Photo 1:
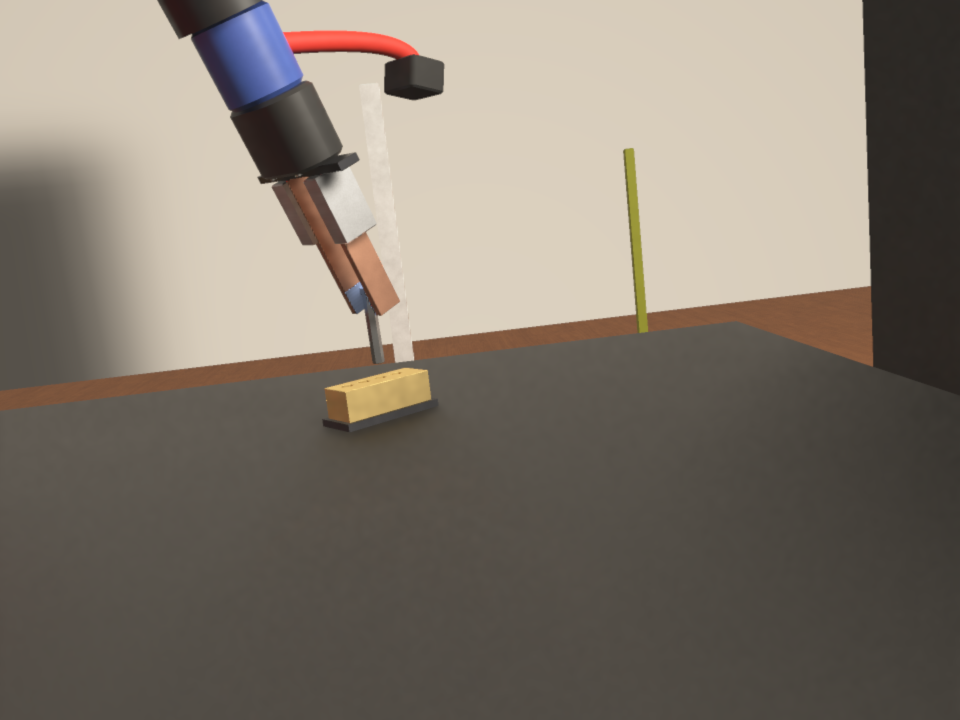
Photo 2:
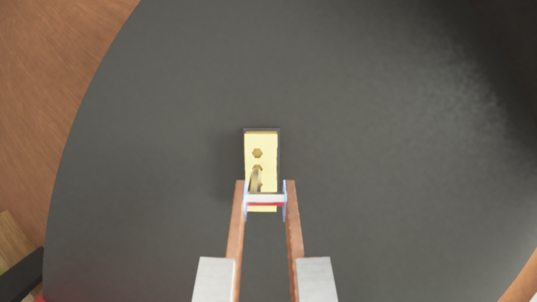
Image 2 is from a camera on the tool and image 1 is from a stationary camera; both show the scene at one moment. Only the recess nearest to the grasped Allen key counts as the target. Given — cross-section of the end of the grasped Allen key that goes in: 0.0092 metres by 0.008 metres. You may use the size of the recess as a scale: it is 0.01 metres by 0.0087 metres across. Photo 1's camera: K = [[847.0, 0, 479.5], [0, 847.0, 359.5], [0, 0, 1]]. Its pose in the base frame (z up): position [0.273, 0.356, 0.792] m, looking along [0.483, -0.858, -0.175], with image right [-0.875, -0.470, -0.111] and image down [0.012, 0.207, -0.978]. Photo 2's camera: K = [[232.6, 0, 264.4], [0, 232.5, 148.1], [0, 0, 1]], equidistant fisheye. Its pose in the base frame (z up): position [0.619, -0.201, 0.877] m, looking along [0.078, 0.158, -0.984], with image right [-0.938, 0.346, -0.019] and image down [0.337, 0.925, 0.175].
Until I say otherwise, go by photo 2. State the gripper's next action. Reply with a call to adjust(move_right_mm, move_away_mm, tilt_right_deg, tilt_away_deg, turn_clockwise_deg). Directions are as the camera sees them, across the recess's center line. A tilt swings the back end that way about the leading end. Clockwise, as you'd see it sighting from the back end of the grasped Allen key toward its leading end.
adjust(0.2, 0.8, -1, -2, 0)
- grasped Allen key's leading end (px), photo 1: (378, 362)
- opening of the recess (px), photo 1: (379, 377)
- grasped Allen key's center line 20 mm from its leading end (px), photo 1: (374, 336)
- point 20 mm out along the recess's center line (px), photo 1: (376, 351)
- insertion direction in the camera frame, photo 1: [0.11, 0.98, 0.18]
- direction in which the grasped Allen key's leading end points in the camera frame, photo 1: [0.12, 0.97, 0.21]
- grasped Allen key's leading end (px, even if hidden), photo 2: (256, 172)
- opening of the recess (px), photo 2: (256, 169)
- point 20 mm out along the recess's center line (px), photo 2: (255, 176)
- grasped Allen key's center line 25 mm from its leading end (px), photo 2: (255, 182)
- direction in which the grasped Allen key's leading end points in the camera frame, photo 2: [0.00, -0.21, 0.98]
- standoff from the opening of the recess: 11.0 mm
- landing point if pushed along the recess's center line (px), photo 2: (256, 168)
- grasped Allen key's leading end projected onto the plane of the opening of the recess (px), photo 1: (380, 377)
